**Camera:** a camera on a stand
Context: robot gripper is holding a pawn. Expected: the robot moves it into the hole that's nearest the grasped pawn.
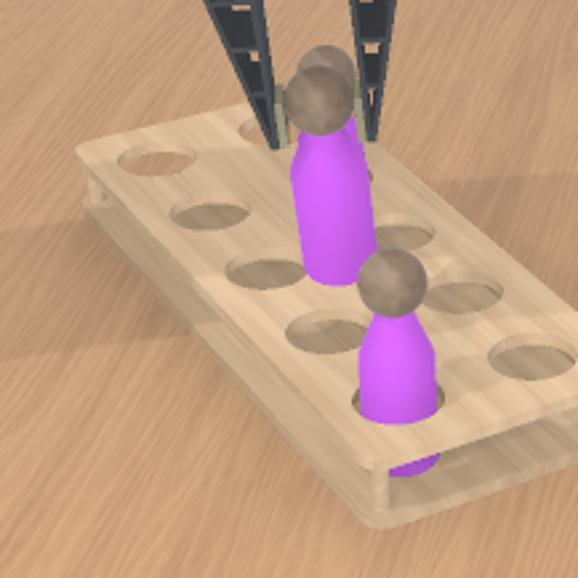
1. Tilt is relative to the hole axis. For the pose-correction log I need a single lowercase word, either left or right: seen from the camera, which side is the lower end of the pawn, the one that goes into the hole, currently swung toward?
right
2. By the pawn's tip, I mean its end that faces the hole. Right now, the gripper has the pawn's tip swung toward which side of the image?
Right
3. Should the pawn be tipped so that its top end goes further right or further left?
right
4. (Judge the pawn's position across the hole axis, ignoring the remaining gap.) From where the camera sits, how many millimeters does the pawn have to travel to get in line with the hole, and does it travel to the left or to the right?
4.4 mm, to the left
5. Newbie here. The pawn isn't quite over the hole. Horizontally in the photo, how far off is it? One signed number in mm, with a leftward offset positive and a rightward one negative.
-4.4 mm
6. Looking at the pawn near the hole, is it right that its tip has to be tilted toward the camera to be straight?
Yes
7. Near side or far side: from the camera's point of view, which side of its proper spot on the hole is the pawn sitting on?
Near side
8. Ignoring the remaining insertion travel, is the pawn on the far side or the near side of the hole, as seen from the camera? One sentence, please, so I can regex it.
It is on the near side.
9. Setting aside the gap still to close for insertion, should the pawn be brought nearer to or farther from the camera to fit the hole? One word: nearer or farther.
farther
